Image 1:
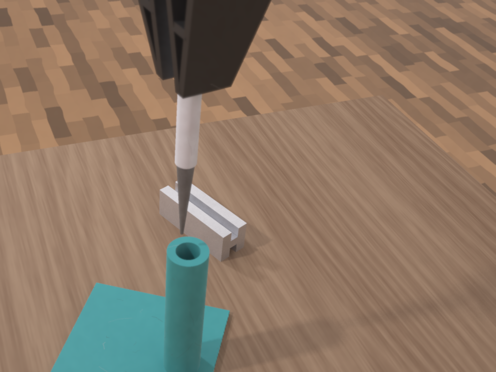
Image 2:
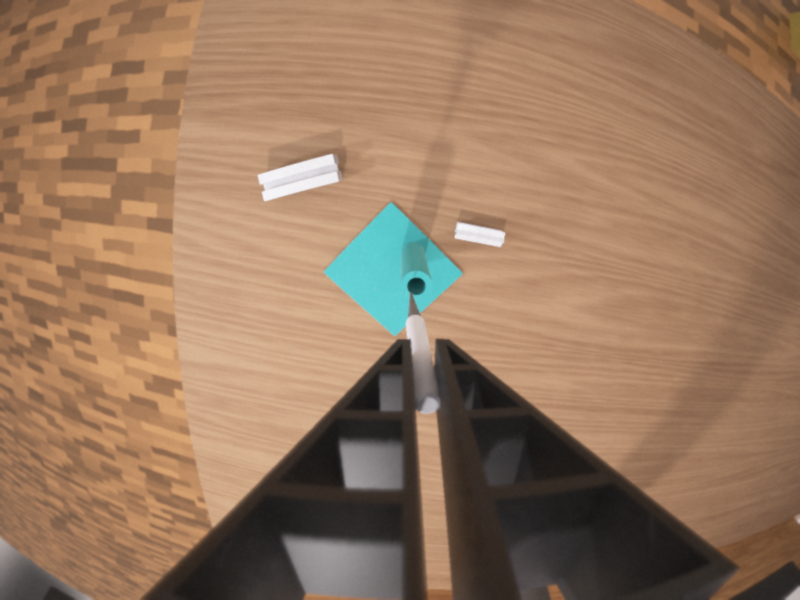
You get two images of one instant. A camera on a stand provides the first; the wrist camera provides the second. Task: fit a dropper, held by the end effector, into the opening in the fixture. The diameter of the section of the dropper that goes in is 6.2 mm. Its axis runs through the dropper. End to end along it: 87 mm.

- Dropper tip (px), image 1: [181, 233]
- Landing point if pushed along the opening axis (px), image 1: [181, 247]

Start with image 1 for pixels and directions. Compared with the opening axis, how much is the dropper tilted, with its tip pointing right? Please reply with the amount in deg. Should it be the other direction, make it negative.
0
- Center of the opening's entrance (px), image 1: [188, 251]

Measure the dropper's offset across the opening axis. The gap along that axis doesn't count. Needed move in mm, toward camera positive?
1.7 mm

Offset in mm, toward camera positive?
-1.7 mm
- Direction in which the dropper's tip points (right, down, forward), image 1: [-0.11, 0.76, 0.64]
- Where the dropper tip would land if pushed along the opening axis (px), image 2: [410, 288]
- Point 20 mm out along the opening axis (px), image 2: [418, 300]

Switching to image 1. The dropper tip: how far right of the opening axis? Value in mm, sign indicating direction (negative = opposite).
-2.7

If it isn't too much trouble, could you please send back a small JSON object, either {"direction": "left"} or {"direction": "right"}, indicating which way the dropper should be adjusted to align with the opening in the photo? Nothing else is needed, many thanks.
{"direction": "right"}
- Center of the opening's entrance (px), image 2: [416, 286]
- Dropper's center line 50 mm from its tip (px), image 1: [188, 120]
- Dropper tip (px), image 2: [410, 293]

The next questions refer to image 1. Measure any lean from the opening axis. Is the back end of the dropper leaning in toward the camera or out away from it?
toward

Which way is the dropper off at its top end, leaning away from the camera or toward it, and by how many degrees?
Toward the camera, 2°
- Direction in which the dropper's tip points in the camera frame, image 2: [-0.03, -0.36, 0.93]

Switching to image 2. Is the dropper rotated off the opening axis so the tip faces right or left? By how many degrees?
Left, 2°
